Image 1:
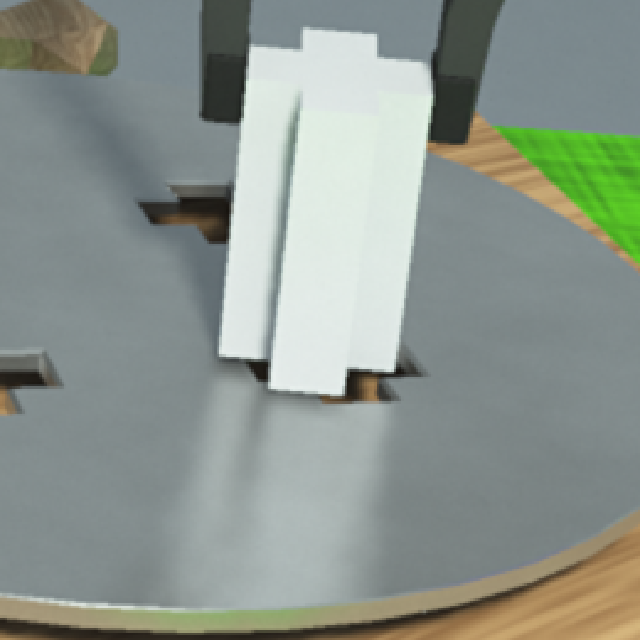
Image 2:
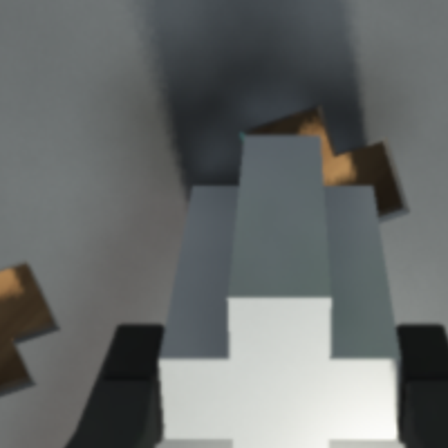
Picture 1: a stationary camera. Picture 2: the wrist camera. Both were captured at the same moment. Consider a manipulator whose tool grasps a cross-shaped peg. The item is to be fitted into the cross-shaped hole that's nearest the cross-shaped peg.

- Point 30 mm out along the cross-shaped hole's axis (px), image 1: [350, 237]
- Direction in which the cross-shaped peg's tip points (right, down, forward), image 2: [0.00, -0.53, 0.85]

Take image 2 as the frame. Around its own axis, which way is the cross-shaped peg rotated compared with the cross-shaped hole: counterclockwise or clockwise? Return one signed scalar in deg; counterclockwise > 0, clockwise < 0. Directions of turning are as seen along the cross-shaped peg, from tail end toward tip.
-18.8
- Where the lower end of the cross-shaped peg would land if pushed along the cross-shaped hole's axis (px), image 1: [304, 360]
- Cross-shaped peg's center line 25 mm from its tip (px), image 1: [318, 247]
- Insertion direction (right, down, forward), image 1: [-0.13, 0.93, 0.35]
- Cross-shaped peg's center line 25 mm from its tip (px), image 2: [282, 273]
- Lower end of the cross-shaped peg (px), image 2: [282, 219]
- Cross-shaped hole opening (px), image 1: [331, 360]
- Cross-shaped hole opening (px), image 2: [310, 205]
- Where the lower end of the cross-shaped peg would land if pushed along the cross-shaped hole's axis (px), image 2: [282, 213]

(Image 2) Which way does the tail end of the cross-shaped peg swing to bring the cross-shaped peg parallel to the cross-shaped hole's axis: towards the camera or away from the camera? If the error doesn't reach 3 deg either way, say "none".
Towards

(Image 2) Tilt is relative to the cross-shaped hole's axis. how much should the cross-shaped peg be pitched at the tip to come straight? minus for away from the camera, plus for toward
-6.8°
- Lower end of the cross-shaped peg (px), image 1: [306, 344]

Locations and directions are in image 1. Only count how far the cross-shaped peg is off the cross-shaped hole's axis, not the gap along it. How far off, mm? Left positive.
6 mm

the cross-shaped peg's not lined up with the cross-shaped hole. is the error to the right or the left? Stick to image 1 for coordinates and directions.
to the left

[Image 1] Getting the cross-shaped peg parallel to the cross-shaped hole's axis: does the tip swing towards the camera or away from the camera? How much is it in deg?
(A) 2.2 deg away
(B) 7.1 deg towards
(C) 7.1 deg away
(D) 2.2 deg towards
B

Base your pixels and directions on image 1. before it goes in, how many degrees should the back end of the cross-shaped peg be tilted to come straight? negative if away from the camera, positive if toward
-7.1°
